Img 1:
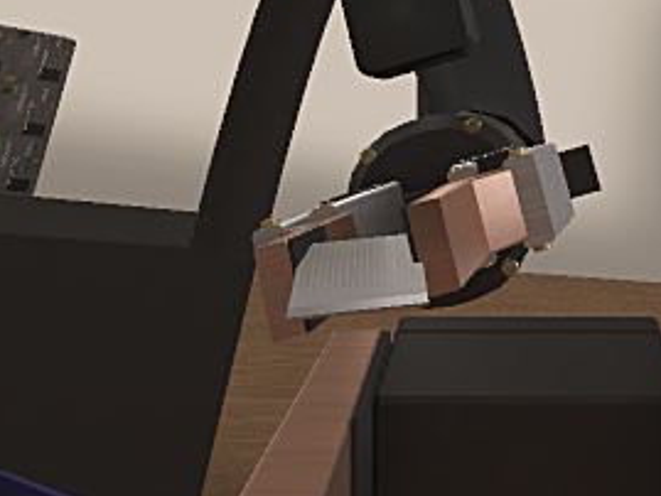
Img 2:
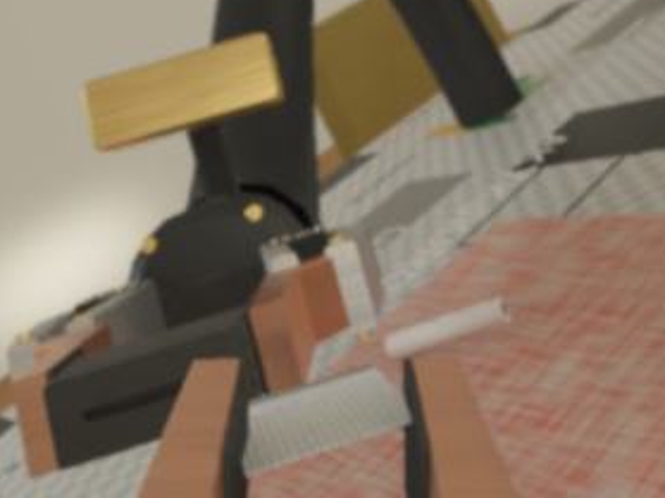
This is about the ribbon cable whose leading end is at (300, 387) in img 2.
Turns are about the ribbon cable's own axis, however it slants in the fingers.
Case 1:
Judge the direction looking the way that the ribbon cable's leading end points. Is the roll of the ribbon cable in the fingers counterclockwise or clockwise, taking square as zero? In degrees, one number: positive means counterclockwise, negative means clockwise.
14
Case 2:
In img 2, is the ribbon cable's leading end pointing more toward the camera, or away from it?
away
